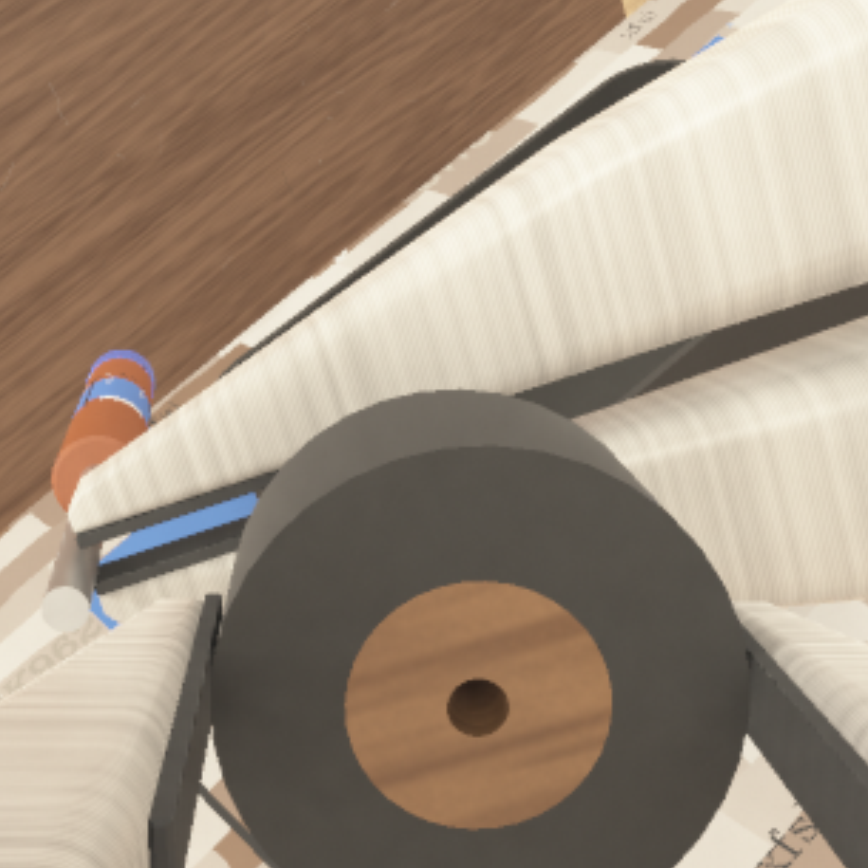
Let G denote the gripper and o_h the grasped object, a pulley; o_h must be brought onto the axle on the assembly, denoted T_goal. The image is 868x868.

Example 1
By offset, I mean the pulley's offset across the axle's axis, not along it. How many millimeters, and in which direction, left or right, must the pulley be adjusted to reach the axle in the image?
32.3 mm, left
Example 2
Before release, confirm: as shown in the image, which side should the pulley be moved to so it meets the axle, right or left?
Left
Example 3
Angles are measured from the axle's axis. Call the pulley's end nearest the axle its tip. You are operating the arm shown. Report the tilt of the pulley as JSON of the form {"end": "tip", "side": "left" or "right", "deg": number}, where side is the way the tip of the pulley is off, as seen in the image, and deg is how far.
{"end": "tip", "side": "right", "deg": 6.3}
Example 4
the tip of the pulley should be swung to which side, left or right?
left
